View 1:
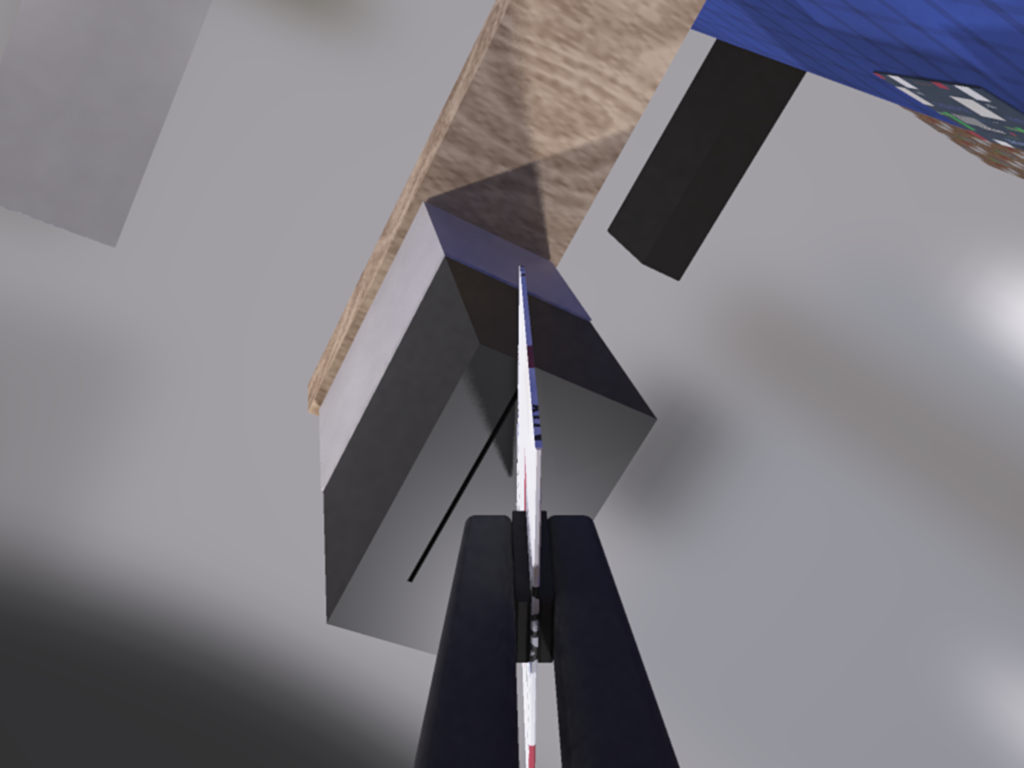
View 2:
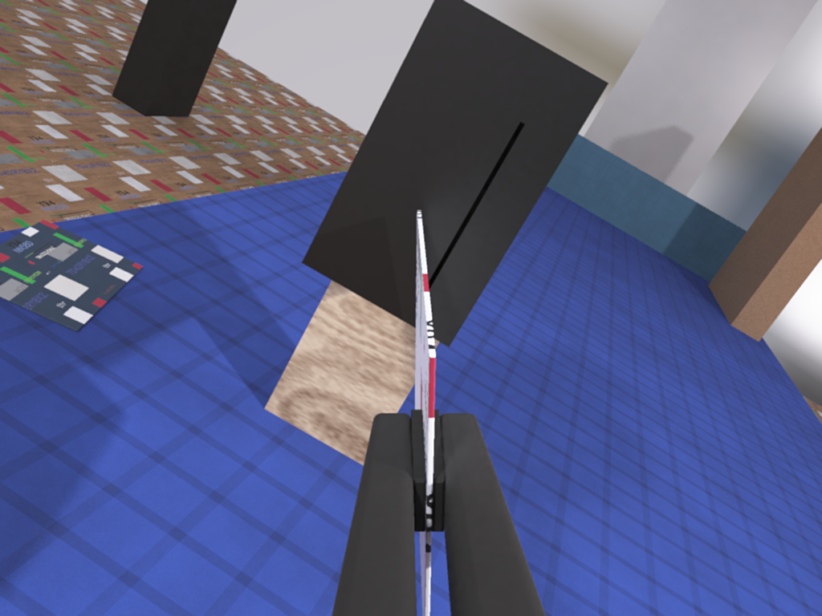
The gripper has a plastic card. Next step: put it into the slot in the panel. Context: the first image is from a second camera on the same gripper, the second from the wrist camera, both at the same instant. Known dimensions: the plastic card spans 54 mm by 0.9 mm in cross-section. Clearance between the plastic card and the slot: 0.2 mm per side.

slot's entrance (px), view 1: (463, 488)
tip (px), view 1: (520, 390)
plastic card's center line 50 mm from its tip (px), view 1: (526, 504)
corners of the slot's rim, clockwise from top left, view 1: (516, 389), (521, 391), (413, 579), (408, 577)
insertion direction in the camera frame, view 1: [-0.19, -0.43, 0.88]
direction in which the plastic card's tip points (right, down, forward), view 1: [-0.01, -0.36, 0.93]
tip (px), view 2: (417, 311)
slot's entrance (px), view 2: (467, 219)
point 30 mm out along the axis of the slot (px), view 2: (454, 242)
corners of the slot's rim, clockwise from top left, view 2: (518, 125), (522, 127), (420, 305), (416, 302)
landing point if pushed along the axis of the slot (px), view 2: (419, 308)
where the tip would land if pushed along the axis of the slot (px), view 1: (518, 385)

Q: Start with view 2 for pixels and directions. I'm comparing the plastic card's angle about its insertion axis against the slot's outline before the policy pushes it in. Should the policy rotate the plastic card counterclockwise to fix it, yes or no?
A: No.

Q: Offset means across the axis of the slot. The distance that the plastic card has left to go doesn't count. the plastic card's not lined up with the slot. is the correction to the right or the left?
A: to the right

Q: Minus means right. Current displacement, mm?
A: 12.3 mm

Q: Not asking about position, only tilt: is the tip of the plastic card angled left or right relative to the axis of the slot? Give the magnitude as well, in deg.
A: left, 10°

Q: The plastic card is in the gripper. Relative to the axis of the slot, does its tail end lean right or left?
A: right

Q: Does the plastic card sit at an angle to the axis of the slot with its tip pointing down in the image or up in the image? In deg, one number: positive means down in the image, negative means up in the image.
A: -5

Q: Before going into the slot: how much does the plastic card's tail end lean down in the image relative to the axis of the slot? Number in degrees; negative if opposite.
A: 5

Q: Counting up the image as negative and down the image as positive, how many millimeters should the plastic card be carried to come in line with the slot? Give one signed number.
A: -24.2 mm

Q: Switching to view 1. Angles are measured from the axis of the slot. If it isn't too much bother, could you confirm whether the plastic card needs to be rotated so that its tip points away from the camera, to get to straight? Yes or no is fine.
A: No
